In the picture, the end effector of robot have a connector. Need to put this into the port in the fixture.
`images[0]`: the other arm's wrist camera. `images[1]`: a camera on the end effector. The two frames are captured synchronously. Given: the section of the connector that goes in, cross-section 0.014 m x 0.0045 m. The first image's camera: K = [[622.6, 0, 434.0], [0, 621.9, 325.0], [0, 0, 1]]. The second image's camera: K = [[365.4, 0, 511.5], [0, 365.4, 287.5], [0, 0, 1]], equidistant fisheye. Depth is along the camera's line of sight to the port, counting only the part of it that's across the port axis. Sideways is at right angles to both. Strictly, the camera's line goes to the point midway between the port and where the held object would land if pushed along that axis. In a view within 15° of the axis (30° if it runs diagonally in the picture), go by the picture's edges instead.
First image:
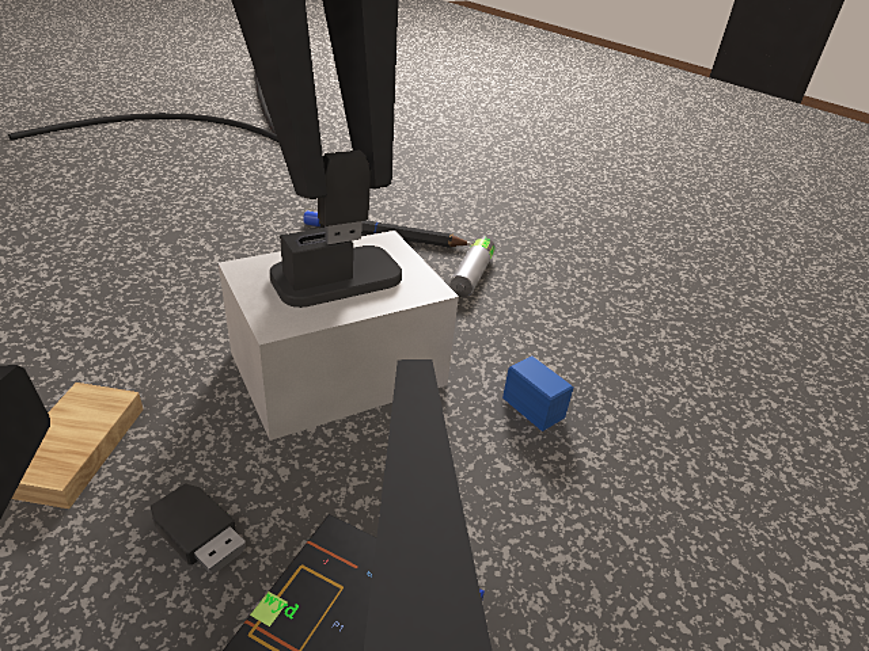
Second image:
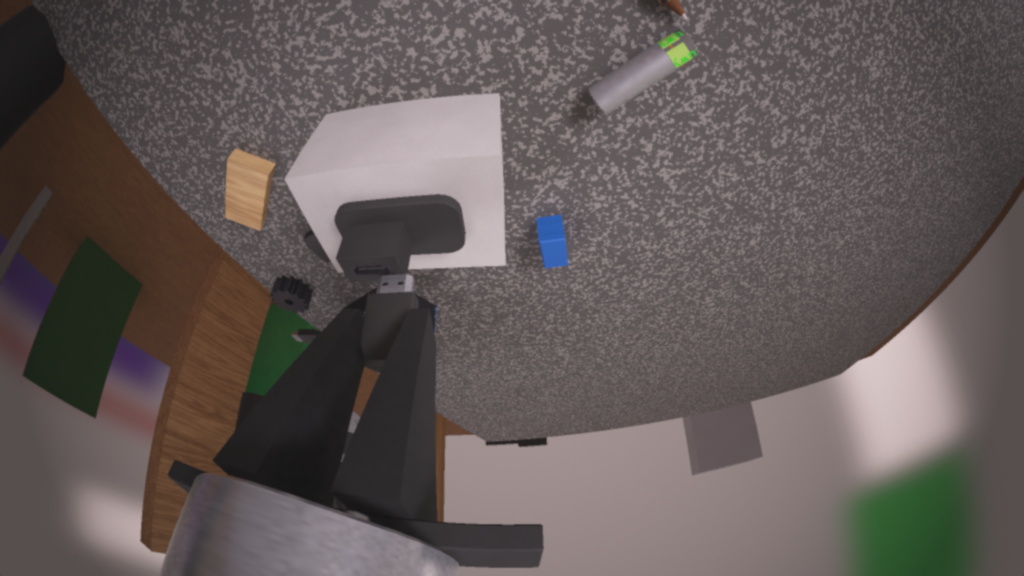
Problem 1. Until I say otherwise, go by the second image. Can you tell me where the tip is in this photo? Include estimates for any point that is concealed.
(395, 277)

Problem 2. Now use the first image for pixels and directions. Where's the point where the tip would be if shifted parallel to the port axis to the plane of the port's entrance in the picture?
(342, 240)

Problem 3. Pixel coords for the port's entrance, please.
(316, 238)

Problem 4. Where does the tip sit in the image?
(342, 239)

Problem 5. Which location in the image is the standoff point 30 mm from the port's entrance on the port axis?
(314, 165)

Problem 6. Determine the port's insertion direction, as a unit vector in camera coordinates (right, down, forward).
[-0.08, 0.80, 0.59]

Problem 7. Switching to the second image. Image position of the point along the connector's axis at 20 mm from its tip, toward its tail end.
(389, 323)

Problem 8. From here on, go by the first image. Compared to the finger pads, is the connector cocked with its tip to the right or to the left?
left

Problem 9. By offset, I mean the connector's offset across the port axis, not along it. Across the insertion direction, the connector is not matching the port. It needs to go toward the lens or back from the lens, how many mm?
Back from the lens, 2 mm.

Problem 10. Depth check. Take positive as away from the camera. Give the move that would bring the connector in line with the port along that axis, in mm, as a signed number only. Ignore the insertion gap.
+2

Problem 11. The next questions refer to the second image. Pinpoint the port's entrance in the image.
(371, 269)

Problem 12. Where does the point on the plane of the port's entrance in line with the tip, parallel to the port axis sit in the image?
(396, 276)

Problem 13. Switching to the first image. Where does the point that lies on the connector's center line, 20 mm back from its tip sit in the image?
(344, 193)
